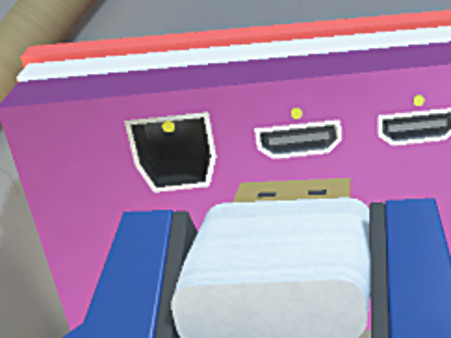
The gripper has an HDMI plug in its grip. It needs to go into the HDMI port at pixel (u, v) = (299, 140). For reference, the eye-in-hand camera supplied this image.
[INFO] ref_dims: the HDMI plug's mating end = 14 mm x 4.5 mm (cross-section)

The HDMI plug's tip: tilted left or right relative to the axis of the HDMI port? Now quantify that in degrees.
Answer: right, 10°
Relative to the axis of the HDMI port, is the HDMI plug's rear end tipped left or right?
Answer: left
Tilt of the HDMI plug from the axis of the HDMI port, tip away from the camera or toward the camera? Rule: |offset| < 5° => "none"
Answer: none
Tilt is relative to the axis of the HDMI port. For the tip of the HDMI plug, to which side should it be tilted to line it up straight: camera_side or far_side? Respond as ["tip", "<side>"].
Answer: ["tip", "camera_side"]
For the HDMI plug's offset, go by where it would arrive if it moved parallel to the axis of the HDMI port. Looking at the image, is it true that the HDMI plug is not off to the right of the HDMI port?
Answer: Yes
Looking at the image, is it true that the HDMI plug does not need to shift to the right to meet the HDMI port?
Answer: No
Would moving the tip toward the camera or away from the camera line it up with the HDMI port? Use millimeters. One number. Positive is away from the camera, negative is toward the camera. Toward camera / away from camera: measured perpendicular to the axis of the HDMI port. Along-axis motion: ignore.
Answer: 9.2
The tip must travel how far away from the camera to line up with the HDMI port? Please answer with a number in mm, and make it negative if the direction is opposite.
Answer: 9.2
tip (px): [297, 195]
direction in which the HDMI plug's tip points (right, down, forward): [-0.01, -0.50, 0.86]
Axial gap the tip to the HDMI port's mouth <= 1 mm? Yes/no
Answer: no
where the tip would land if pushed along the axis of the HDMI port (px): [278, 94]
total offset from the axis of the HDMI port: 9.4 mm
